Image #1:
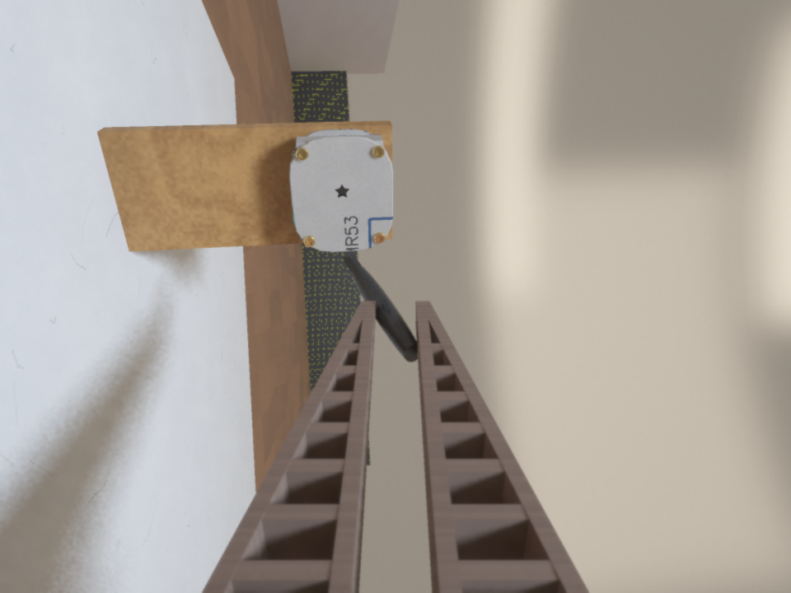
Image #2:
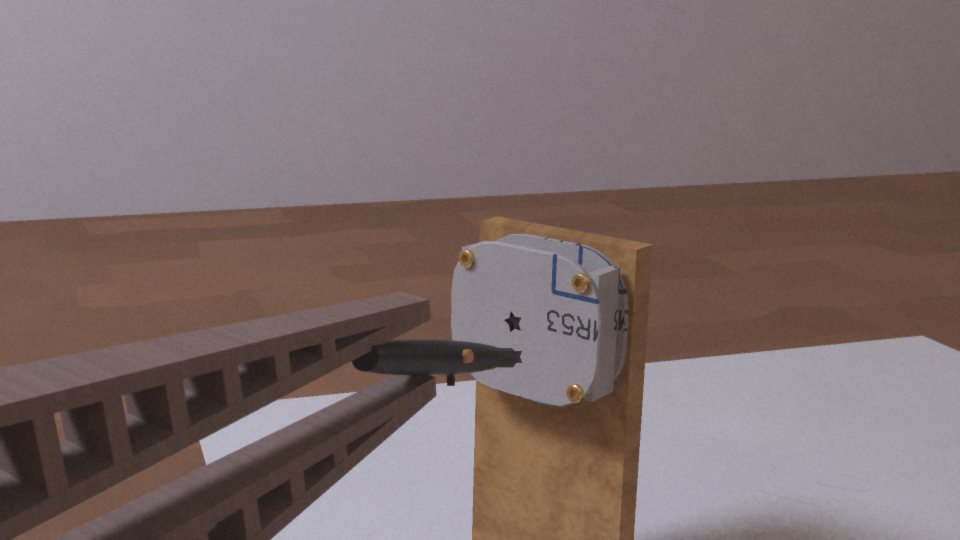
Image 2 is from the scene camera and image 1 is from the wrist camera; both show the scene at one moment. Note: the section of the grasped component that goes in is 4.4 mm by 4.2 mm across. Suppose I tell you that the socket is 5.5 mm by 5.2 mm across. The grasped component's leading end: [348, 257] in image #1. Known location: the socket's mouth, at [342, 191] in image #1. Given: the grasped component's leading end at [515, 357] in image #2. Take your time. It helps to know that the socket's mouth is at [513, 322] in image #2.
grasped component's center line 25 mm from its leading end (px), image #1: [372, 294]
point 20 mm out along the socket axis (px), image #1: [344, 210]
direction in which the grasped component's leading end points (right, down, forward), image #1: [-0.38, -0.53, 0.76]
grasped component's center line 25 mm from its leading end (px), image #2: [456, 357]
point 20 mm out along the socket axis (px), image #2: [463, 341]
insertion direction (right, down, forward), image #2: [0.61, -0.18, 0.77]
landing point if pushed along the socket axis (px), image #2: [570, 334]
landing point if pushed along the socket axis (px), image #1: [345, 233]

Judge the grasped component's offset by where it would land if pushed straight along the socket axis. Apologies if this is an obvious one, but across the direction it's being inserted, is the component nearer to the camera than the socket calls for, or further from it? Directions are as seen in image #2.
nearer

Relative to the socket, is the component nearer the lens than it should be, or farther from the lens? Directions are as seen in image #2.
Nearer

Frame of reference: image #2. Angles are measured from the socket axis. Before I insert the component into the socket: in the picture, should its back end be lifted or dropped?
Dropped

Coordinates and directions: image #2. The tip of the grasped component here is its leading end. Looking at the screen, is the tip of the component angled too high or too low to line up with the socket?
Too low

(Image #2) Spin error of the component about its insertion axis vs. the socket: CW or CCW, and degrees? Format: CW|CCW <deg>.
CCW 15

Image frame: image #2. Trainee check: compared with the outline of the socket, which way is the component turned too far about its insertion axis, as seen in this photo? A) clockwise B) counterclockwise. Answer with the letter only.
B

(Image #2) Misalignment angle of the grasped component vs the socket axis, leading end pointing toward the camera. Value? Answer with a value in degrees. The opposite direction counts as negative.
-12

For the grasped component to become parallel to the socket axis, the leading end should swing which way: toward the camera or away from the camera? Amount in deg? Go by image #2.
12° toward
